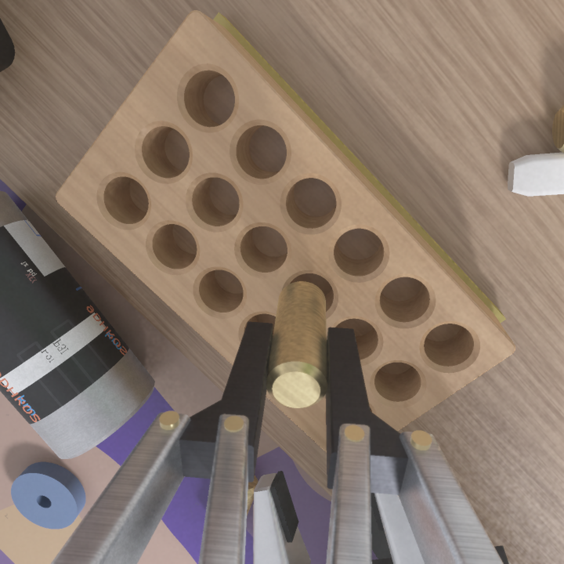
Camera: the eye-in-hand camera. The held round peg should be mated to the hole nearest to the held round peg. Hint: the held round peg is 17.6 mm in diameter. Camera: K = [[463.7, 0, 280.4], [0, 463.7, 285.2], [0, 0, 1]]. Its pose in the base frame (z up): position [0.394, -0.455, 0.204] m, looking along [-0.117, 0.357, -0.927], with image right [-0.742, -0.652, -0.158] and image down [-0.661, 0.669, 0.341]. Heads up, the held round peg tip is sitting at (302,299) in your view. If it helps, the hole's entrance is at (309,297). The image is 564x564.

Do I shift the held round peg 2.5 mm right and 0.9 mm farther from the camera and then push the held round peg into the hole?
No. Swing the held round peg's tail end 7° left and 8° closer to the camera, pivoting on its tip. Then make that move, and slide it straight in.

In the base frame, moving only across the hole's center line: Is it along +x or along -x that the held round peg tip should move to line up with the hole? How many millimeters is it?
2.6 mm -x

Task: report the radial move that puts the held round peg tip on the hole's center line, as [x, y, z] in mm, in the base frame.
[-2.6, -0.3, 0.0]
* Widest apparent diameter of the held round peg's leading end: 36 px
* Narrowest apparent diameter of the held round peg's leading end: 31 px
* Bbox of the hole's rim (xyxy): [286, 274, 333, 319]
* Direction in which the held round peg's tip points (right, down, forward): [0.07, -0.50, 0.86]
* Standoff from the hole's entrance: 6.0 mm
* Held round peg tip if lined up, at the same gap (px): (307,303)
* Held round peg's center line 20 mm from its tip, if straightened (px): (295,321)
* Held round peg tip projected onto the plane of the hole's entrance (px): (303,293)
